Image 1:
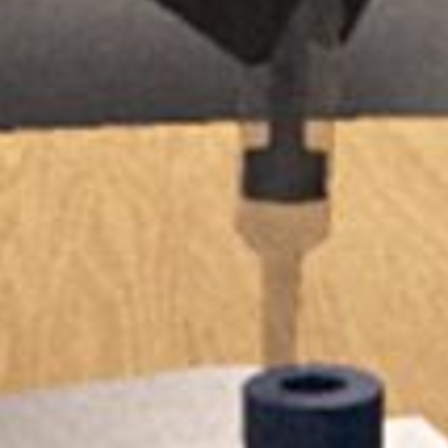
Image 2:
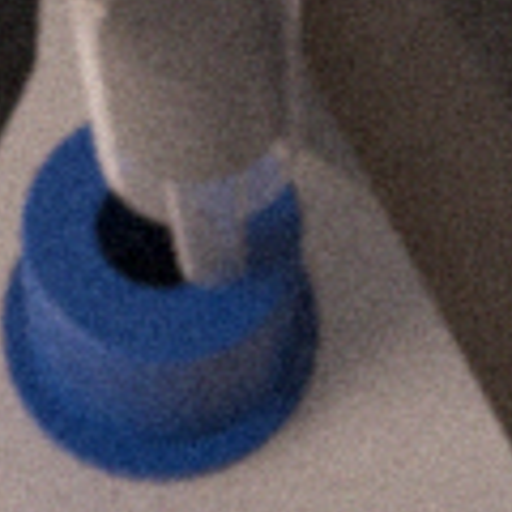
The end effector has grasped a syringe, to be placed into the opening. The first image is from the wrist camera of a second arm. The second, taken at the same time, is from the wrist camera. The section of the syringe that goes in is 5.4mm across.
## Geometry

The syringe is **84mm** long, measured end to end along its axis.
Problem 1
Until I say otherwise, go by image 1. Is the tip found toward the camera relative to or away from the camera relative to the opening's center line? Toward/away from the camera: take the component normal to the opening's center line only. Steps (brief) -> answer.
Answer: Image 1: tip at [277, 369], opening at [312, 384]
Image 2: tip at [213, 257], opening at [162, 226]
Let g be the gap along the axis, d the offset away from image 1's camera, and s the offset to the right in image 1
s ≈ -4.6 mm
In image 1 it looks 2.0 mm out along the axis: 0.95 g + 0.31 d = 2.0
In image 2 it looks 3.4 mm across the axis (right is positive): -0.82 d - 0.58 s = 3.4
Solving: g = 2.4 mm, d = -0.9 mm
Answer: Toward
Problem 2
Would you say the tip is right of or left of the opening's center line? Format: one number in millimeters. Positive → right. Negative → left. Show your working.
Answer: Tip at [277, 369], opening at [312, 384]
Gap along the axis ≈ 2.4 mm
Pushed straight in, it lands at [277, 386]
Its miss has a component of 34.8 px left
Scale that way ≈ 7.55 px/mm
Offset = 34.8 / 7.55 = 4.6 mm
Answer: -4.6
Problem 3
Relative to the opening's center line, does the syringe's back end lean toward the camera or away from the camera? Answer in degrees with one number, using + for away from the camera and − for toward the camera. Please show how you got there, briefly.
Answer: If it were straight, the syringe would be seen about 72° from end-on
It's seen about 75° from end-on
Its back end leans 75 - 72 = 3° away from the camera, so its tip points toward the camera
Answer: 3
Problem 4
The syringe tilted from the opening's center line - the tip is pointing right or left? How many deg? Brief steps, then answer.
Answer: Tip at [277, 369]
30 mm back along its center line: [286, 143]
If it were straight, that would be at [276, 145]
The difference has a component of 9.5 px right
At about 7.84 px/mm, that's 9.5 / 7.84 = 1.2 mm
Its back end leans asin(1.2 / 30) = 2° that way, so its tip points left
Answer: Left, 2°
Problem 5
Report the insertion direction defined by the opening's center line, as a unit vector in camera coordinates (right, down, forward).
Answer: [-0.04, 0.92, 0.39]
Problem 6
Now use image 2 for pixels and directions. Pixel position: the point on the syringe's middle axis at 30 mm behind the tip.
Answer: [189, 39]
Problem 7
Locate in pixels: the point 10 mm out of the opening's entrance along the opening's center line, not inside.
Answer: [163, 161]
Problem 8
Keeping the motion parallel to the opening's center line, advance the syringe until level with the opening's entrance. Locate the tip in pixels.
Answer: [212, 272]
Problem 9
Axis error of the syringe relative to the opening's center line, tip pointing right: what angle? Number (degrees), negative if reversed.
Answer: 4
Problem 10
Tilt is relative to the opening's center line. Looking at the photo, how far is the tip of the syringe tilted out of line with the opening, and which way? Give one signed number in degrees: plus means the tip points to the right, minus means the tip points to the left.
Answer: 4°
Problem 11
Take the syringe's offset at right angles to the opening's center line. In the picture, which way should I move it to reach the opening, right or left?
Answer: left
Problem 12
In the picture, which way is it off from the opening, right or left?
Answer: right
